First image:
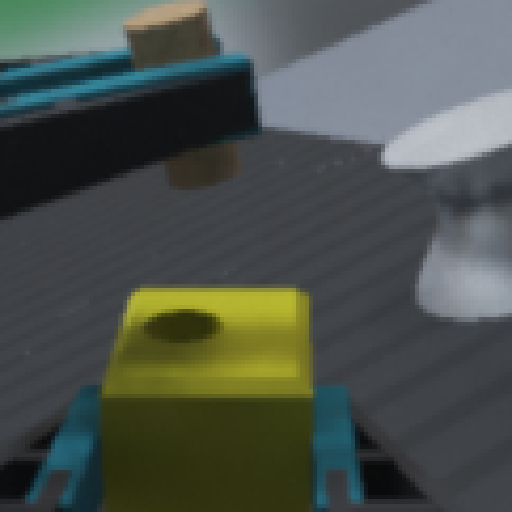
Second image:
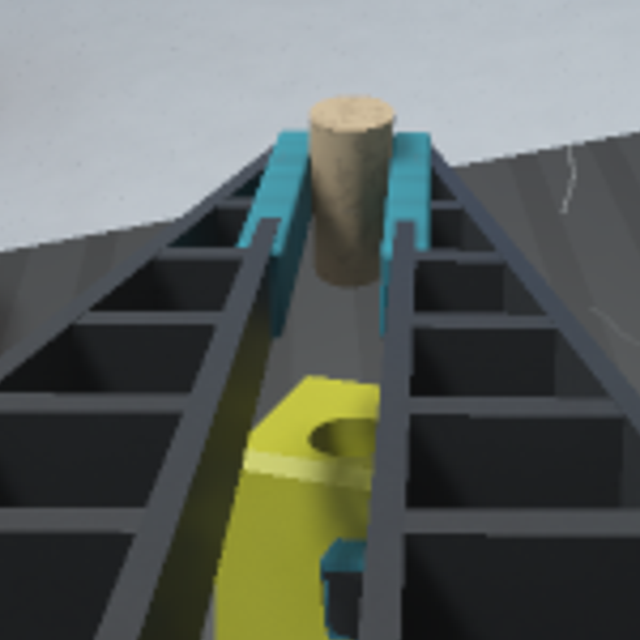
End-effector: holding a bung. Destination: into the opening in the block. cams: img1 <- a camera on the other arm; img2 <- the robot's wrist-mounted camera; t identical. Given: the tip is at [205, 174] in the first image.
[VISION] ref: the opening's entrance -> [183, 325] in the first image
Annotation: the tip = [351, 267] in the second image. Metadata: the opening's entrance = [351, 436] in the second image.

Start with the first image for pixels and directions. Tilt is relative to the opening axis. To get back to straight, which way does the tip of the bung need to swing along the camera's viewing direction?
Toward the camera

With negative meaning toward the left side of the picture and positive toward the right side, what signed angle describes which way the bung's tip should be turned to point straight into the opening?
-12°

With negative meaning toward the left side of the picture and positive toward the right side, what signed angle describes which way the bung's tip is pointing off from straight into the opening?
+12°

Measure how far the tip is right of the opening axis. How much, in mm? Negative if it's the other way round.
+3.7

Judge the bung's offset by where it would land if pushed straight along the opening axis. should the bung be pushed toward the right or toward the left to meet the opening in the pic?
toward the left

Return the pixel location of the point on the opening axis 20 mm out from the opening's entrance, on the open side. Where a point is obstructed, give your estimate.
[179, 194]

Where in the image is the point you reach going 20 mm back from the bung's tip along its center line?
[171, 40]

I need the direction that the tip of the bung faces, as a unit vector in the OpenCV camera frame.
[0.21, 0.91, 0.35]

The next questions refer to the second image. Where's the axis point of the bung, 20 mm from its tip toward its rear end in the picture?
[351, 137]

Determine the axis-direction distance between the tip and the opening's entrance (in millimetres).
22.4 mm

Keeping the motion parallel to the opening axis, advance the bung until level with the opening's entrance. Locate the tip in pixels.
[350, 423]

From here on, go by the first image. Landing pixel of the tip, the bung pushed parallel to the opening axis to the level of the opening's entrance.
[208, 321]
